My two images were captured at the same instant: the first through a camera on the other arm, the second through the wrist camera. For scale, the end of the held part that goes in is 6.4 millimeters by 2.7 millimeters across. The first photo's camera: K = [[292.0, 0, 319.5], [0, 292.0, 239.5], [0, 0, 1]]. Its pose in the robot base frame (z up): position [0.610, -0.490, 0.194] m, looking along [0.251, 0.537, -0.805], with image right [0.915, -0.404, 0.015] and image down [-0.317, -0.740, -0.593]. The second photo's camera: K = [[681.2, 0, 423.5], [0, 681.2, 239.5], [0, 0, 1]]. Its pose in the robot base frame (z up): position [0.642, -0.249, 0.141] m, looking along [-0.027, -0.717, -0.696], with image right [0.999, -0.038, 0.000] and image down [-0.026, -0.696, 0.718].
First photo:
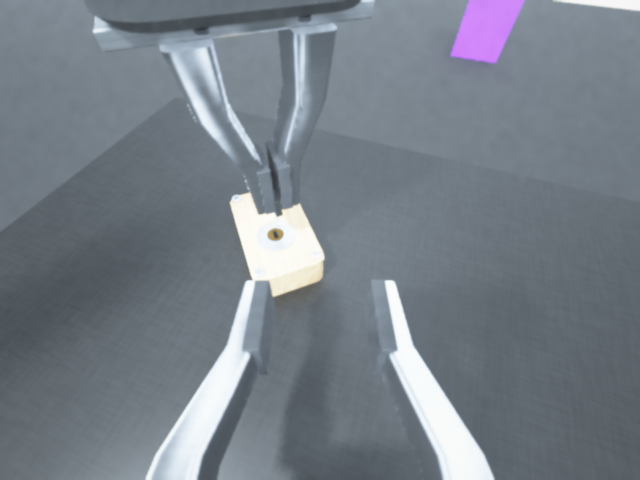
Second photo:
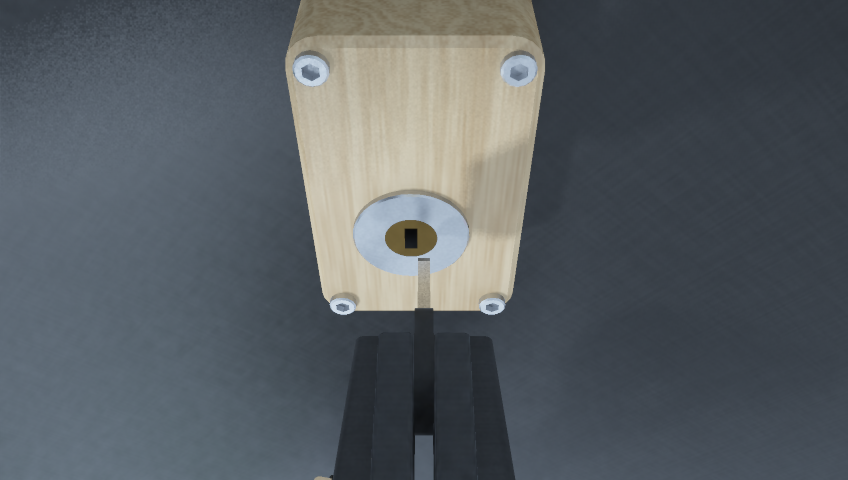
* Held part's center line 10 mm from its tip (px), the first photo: (277, 217)
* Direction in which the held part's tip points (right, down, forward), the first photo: [-0.02, 0.59, 0.81]
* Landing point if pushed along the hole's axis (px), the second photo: (424, 239)
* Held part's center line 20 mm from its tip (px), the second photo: (424, 331)
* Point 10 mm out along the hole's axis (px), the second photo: (410, 270)
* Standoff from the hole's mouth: 6.9 mm
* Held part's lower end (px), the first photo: (278, 227)
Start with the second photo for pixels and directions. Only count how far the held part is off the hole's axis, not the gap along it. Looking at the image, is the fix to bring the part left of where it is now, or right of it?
The fix is to bring it left.
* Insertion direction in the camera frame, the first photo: [-0.02, 0.59, 0.81]
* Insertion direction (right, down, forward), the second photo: [0.00, -0.72, 0.70]
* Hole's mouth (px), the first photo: (275, 234)
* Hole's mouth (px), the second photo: (411, 238)
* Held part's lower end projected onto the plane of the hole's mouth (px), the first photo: (279, 233)
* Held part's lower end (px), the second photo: (424, 260)
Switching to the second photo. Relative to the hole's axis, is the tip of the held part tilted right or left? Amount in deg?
0°
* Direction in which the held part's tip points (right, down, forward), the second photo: [0.00, -0.72, 0.70]
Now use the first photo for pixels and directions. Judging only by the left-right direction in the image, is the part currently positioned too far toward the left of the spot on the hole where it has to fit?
No
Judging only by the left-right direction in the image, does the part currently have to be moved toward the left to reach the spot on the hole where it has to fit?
Yes
